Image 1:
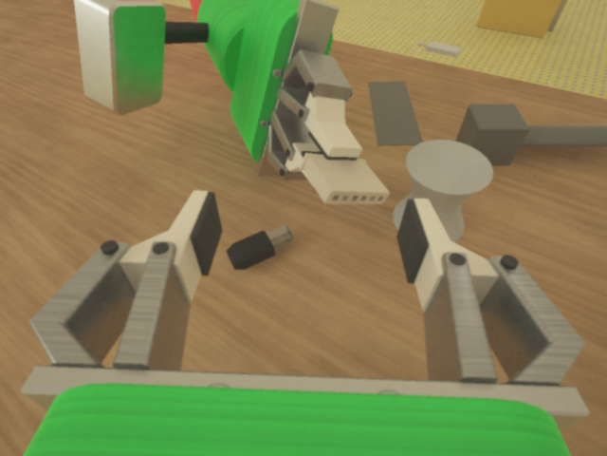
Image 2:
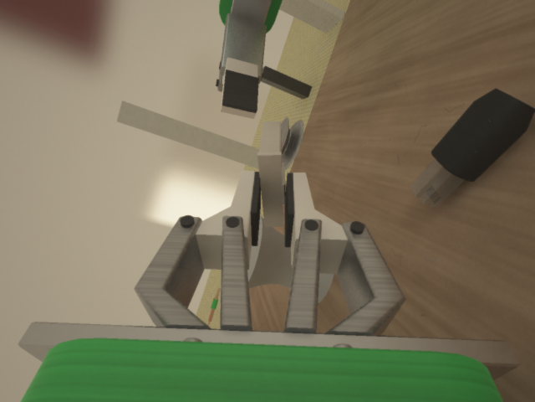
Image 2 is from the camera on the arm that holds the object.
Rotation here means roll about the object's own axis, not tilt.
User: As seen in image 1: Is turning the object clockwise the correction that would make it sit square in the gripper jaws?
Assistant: no
